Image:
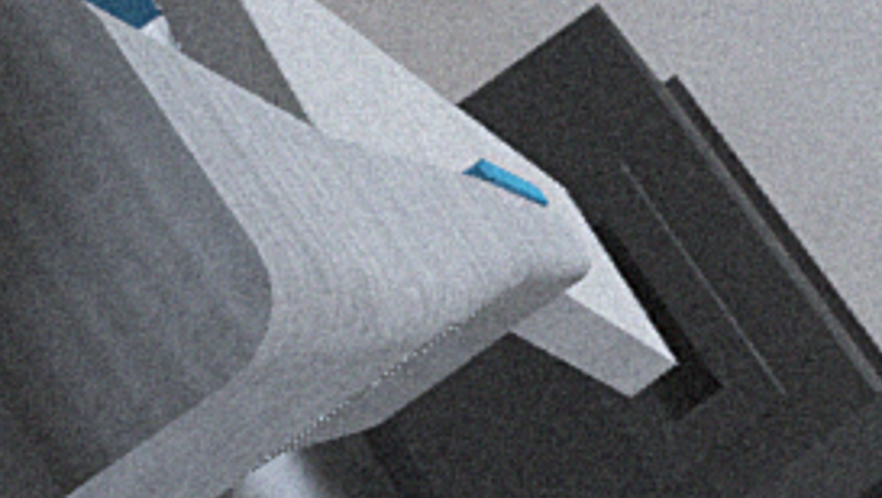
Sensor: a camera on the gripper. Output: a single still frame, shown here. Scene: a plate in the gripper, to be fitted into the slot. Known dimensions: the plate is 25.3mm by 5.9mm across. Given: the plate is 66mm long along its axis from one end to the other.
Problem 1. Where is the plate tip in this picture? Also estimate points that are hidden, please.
(597, 290)
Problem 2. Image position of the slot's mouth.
(638, 317)
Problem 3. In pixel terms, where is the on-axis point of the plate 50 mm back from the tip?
(342, 122)
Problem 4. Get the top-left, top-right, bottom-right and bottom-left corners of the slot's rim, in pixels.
(557, 251), (604, 217), (722, 386), (673, 423)
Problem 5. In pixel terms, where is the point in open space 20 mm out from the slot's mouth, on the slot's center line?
(577, 268)
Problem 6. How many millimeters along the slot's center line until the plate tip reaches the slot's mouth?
14.6 mm
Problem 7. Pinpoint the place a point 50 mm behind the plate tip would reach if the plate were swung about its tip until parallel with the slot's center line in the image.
(385, 122)
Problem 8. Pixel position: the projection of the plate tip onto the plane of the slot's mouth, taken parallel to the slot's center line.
(640, 325)
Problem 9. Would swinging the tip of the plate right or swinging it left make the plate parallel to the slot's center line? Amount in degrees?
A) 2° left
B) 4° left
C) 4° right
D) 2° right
B
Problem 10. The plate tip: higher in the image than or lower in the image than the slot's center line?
Lower
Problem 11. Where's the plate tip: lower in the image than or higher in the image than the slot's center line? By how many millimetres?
Lower, 0.9 mm
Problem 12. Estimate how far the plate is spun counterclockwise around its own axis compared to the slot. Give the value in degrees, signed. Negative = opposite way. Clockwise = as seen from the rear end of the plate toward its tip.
-1
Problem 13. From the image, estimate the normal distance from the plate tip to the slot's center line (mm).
0.9 mm
